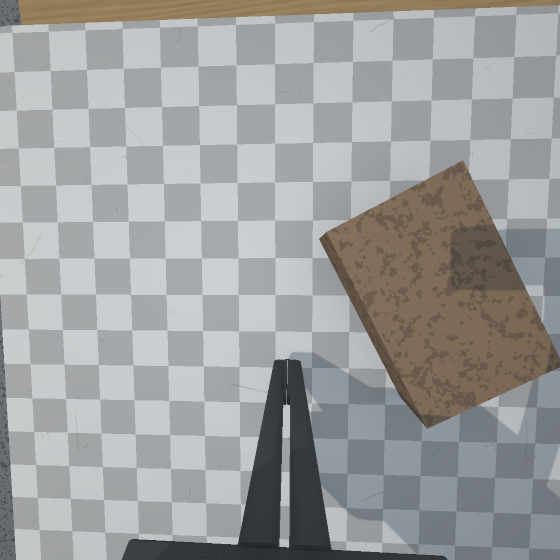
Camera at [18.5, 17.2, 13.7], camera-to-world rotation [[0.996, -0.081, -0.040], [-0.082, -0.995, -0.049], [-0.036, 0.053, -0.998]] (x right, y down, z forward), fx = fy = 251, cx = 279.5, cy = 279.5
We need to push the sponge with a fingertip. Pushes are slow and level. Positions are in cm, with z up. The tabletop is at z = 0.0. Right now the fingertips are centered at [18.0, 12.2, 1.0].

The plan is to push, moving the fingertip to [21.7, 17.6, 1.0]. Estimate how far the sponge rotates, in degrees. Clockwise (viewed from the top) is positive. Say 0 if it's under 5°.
16

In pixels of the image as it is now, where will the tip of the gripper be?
[352, 252]

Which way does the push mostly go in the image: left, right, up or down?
up

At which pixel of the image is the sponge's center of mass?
[427, 294]
